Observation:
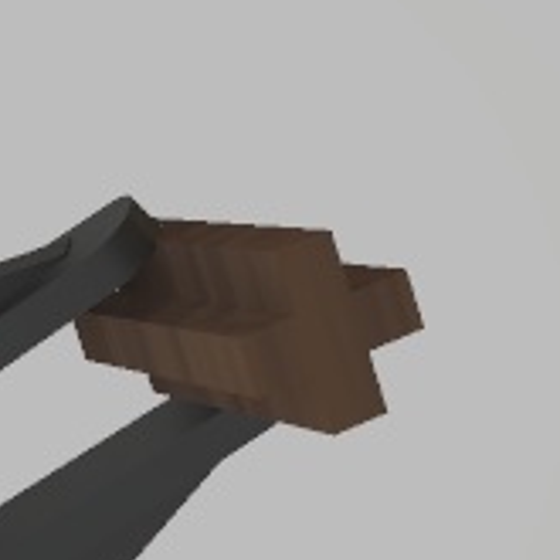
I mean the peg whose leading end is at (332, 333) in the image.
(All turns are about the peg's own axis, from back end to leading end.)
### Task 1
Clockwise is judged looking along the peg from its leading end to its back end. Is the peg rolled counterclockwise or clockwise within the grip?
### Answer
Clockwise
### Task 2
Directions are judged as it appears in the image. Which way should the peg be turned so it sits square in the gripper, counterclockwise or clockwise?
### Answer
Counterclockwise
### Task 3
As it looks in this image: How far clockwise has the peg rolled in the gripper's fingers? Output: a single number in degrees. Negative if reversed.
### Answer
27
